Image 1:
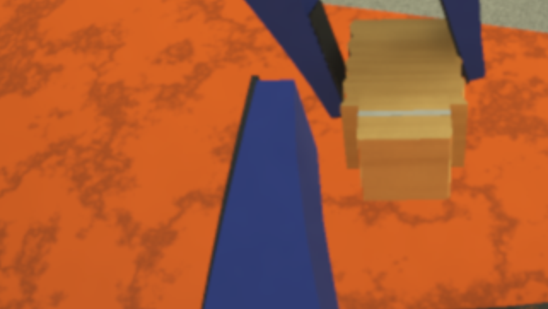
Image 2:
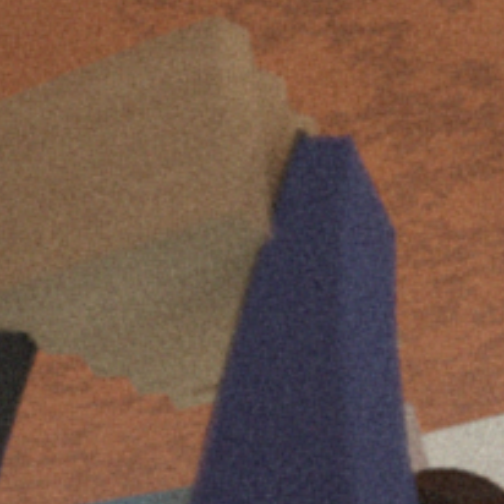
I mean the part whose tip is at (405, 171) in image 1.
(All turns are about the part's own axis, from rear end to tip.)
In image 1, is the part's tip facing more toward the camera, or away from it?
toward
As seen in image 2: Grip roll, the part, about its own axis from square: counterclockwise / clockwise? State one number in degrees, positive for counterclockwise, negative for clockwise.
18
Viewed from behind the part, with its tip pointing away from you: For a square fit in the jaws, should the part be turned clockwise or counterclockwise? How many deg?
18° clockwise
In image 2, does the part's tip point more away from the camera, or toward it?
away
